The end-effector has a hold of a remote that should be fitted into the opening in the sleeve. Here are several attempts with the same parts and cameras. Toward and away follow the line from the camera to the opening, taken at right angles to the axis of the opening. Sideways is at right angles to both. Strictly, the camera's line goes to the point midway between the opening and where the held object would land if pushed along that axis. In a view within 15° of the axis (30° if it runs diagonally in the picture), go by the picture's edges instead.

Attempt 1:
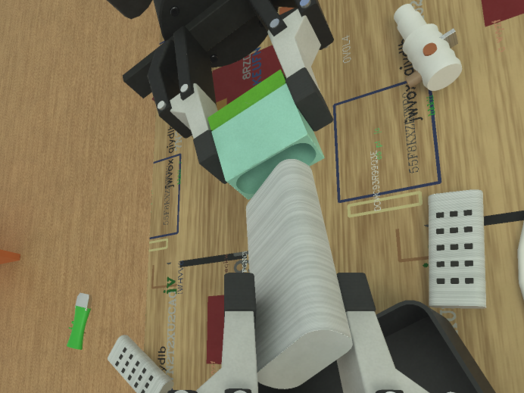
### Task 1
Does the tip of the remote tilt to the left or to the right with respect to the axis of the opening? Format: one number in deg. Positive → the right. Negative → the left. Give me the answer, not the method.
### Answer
7
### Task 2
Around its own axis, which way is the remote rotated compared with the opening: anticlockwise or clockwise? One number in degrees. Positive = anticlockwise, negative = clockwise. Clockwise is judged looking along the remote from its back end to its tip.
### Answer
27
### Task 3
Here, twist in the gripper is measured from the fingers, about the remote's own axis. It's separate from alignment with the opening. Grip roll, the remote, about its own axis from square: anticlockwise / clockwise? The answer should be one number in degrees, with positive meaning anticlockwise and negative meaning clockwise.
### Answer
-29
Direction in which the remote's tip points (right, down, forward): [0.02, -0.72, 0.69]

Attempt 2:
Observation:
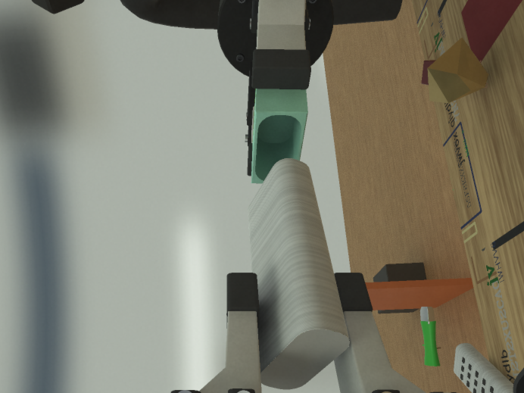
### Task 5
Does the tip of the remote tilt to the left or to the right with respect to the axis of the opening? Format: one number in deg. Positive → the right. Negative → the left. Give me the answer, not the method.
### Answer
-4
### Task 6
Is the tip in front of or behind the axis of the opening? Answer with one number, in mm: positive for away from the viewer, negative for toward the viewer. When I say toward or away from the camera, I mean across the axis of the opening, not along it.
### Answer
7.3
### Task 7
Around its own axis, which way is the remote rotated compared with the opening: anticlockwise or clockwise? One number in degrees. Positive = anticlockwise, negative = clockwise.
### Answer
-24
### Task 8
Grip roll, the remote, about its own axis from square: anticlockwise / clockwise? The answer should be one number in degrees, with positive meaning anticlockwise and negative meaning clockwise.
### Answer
-24
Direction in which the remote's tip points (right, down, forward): [0.02, -0.72, 0.69]

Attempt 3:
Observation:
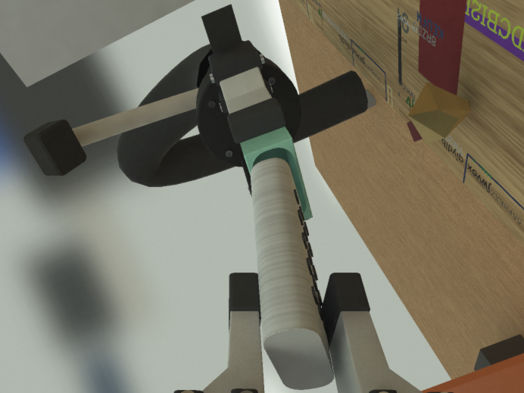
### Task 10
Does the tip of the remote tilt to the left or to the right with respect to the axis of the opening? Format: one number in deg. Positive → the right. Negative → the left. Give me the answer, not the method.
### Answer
9
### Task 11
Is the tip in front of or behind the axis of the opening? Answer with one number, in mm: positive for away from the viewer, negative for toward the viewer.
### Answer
-1.6
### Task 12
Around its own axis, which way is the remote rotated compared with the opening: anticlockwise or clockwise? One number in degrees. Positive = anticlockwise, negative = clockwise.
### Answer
1
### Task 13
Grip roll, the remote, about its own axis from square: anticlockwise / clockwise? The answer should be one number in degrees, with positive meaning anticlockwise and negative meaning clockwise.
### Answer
20
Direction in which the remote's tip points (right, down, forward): [0.02, -0.72, 0.69]

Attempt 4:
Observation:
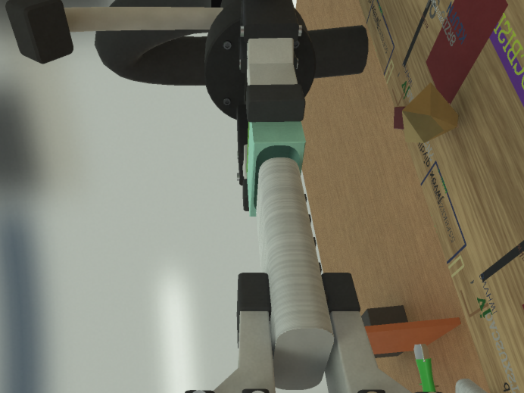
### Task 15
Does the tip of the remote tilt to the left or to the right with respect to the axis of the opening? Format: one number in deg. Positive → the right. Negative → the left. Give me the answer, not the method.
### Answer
0
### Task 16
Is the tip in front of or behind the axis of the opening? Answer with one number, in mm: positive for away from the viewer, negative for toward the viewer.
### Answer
0.8
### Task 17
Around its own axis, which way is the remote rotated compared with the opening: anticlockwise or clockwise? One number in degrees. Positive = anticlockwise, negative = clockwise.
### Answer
0
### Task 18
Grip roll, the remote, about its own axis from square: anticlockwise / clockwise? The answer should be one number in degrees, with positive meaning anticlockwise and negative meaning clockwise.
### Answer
0
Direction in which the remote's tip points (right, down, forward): [0.02, -0.72, 0.69]

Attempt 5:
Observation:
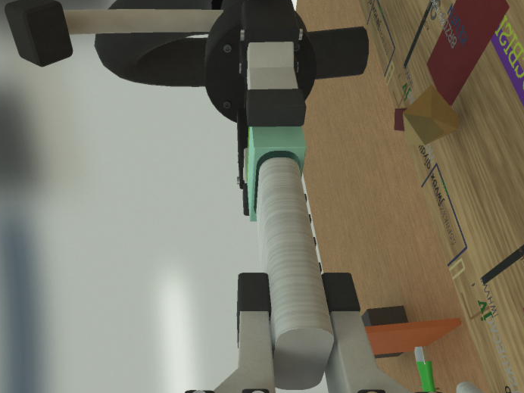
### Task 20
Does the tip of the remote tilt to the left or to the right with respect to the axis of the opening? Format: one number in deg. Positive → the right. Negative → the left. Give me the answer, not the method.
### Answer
0
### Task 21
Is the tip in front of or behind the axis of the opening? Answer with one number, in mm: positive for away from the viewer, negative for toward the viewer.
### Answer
0.0
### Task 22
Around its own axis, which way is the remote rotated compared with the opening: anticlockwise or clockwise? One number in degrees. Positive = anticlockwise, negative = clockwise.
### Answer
0
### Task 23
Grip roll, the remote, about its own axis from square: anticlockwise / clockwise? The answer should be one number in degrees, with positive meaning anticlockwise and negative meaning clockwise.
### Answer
0
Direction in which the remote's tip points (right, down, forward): [0.02, -0.72, 0.69]

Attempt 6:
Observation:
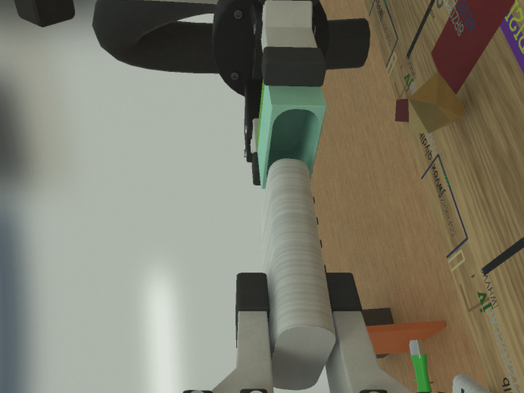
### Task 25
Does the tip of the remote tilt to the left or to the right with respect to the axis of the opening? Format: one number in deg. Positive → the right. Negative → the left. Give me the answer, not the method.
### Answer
2
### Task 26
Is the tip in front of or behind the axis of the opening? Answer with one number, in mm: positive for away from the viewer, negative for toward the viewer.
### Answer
15.8
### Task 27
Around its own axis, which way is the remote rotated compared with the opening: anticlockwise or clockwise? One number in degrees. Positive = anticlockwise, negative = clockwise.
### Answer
-2
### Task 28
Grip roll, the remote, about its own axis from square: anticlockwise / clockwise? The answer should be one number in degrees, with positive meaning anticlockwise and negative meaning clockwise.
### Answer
-5
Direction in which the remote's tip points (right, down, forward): [0.07, -0.71, 0.70]

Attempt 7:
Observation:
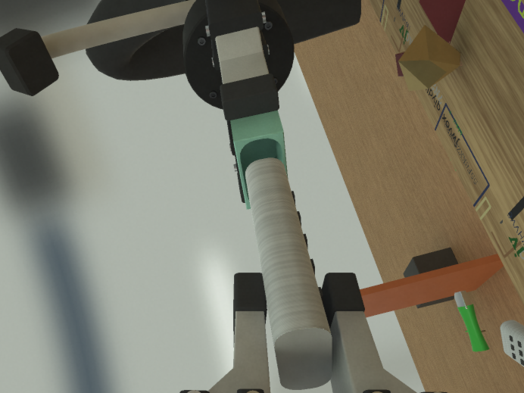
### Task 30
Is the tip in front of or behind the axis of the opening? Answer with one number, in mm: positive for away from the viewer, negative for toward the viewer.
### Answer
-0.1
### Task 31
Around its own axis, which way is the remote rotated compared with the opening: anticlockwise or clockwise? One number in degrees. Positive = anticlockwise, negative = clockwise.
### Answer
-1
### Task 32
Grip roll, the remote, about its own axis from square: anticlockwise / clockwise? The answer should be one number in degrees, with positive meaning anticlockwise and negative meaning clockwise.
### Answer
10
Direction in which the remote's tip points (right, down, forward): [-0.04, -0.72, 0.69]

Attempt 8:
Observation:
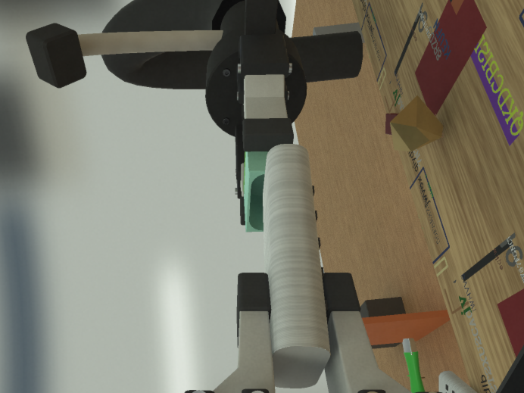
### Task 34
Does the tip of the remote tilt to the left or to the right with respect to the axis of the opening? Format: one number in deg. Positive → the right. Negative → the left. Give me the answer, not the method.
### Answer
3
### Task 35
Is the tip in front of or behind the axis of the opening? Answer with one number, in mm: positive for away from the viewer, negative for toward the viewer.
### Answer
-32.1
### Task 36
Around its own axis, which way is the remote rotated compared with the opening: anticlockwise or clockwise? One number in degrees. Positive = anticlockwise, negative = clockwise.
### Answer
0
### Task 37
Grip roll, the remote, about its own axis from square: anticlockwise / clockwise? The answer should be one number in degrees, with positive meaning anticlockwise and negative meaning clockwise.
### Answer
0
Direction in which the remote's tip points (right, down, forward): [0.05, -0.82, 0.56]
